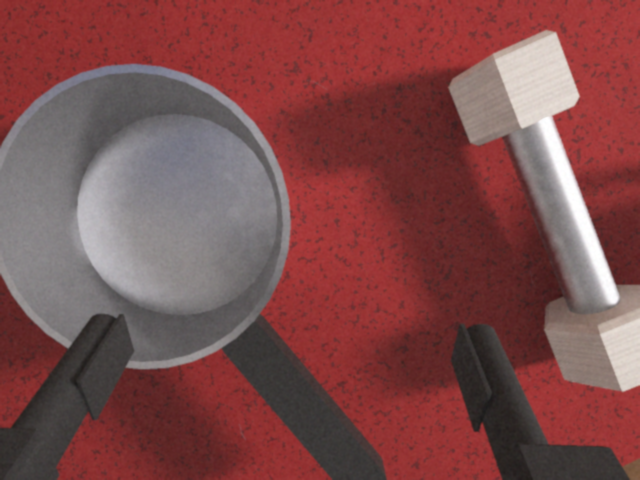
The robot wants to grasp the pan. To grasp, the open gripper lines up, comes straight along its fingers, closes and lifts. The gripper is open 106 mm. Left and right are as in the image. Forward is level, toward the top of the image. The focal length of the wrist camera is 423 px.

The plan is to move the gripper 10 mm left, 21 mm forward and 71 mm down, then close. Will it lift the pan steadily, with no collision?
No.

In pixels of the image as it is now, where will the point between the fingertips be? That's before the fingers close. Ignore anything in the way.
(282, 247)
